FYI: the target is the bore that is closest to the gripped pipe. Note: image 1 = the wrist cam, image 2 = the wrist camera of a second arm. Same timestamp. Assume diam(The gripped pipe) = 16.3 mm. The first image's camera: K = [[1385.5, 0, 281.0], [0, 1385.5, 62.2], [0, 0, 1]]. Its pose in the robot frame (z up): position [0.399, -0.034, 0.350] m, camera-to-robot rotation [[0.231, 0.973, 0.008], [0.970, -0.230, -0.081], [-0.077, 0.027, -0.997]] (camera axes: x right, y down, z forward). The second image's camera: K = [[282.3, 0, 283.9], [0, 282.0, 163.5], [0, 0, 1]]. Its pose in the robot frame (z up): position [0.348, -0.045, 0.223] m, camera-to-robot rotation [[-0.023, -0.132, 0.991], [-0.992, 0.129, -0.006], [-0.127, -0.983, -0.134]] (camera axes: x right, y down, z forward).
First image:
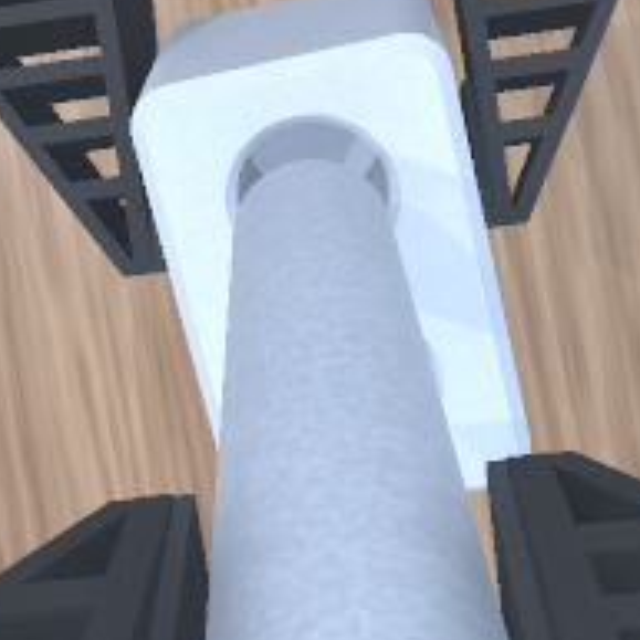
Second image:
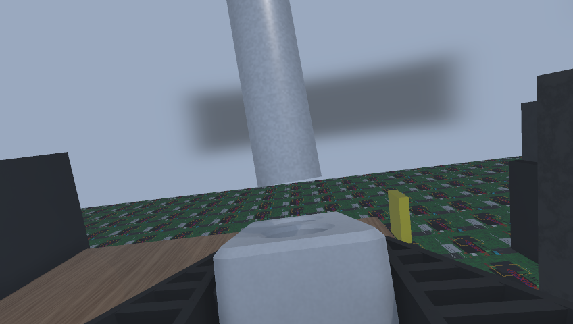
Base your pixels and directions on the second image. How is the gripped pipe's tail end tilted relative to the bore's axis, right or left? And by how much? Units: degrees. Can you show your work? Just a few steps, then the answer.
Tip at (289,181)
30 mm back along its center line: (269,67)
If it were straight, that would be at (275,69)
The difference has a component of 5.2 px left
At about 3.82 px/mm, that's 5.2 / 3.82 = 1.4 mm
Its tail end leans asin(1.4 / 30) = 3° that way, so its tip points right
Final answer: Left, 3°
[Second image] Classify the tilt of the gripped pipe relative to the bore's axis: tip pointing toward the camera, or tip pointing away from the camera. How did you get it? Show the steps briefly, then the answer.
If it were straight, the gripped pipe would be seen about 92° from end-on
It's seen about 90° from end-on
Its tail end leans 92 - 90 = 2° toward the camera, so its tip points away from the camera
Final answer: Away
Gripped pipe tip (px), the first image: (312,236)
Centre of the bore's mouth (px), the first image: (313,198)
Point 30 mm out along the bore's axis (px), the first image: (313,315)
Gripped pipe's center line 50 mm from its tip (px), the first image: (337,482)
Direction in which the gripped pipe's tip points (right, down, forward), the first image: [-0.01, -0.21, 0.98]
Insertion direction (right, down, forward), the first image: [0.02, -0.26, 0.97]
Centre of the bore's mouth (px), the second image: (296,229)
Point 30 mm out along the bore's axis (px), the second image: (281,113)
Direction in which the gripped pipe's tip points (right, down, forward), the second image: [0.17, 0.98, -0.06]
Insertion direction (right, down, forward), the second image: [0.13, 0.99, -0.10]
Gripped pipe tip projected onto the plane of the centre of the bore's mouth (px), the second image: (296,230)
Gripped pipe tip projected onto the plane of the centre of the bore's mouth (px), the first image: (312,195)
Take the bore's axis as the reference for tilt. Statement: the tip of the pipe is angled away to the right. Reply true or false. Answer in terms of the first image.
false
